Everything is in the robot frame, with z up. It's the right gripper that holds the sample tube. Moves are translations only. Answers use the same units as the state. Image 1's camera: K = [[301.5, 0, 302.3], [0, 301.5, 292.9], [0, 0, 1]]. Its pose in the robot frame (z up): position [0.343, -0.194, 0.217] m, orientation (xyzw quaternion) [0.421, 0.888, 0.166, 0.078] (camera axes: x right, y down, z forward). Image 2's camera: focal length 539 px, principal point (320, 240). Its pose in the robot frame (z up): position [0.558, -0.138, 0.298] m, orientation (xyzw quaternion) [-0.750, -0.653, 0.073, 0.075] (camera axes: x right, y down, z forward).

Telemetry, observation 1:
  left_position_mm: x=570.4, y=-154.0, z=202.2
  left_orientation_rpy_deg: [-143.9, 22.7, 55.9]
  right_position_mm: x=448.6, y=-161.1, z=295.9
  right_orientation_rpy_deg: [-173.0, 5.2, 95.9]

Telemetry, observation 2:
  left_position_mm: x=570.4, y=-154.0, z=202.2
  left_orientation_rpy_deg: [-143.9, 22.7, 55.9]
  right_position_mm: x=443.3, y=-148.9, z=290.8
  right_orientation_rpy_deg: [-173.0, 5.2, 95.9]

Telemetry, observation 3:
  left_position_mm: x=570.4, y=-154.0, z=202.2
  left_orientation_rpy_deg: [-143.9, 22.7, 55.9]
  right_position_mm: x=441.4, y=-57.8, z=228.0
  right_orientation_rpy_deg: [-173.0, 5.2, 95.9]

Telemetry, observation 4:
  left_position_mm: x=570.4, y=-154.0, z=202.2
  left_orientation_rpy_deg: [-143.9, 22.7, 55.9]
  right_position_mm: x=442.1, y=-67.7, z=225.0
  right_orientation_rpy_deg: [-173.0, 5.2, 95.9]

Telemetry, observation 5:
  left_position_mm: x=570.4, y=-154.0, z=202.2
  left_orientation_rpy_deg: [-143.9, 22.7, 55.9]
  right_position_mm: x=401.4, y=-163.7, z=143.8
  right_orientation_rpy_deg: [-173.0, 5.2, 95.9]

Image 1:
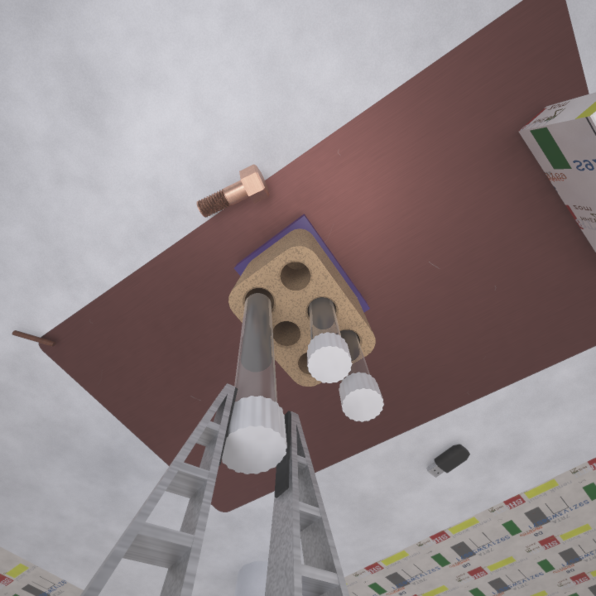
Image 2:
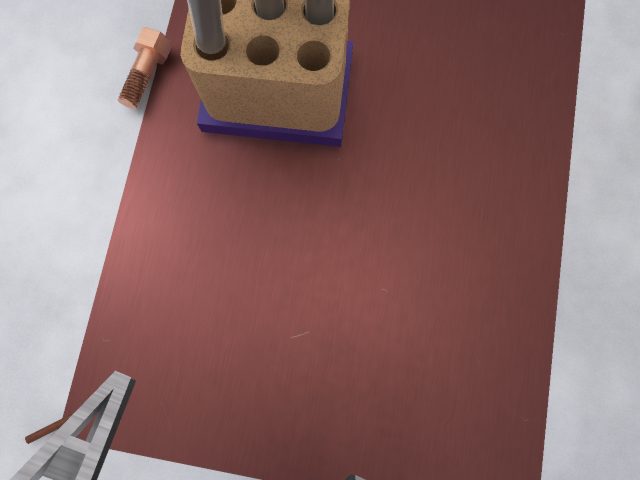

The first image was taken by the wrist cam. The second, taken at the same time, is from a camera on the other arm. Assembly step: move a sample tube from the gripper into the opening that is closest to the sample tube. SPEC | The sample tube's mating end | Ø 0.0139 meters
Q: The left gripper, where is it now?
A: x=570.4, y=-154.0, z=202.2
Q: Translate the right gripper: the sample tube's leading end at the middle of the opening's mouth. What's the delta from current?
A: x=-0.4, y=0.1, z=-2.1
